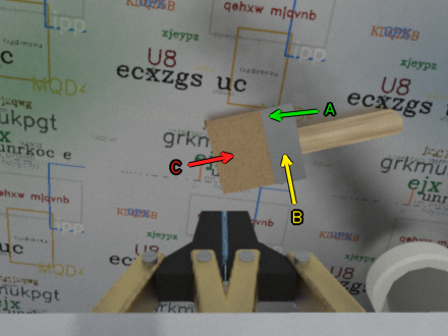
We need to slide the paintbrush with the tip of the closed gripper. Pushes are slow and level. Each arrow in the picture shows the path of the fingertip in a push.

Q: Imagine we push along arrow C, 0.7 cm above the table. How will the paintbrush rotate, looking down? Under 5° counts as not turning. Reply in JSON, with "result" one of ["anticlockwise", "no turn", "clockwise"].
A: {"result": "no turn"}
